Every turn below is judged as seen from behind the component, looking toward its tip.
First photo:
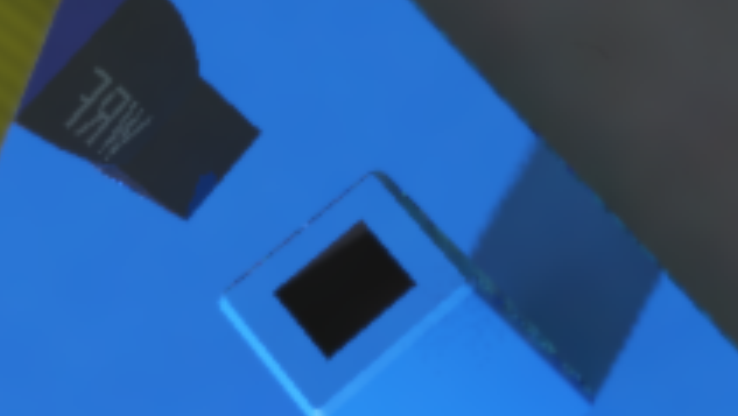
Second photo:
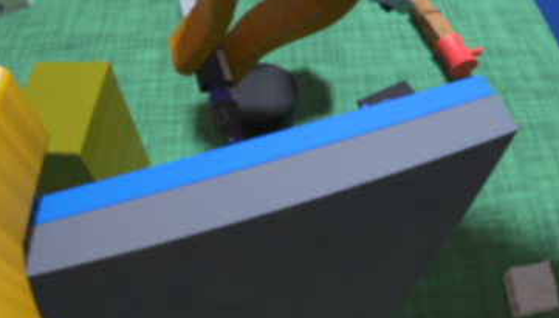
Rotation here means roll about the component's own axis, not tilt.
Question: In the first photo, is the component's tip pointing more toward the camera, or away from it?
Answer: away
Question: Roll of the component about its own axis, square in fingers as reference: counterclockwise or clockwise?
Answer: clockwise
